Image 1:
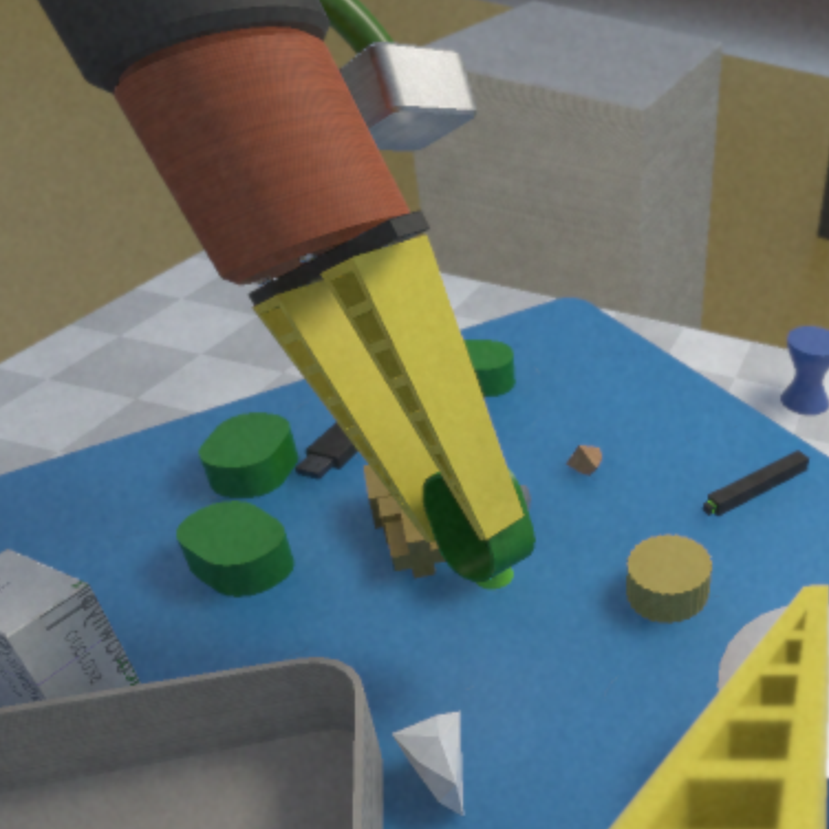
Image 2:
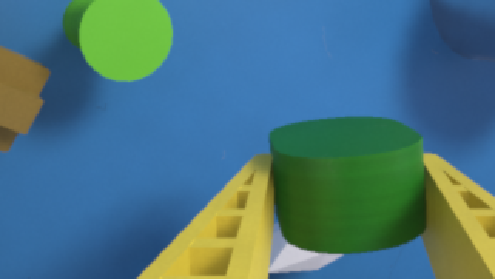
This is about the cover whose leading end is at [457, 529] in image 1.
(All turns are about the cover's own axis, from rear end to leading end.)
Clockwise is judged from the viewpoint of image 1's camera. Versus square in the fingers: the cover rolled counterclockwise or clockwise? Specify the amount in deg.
Clockwise, 9 deg
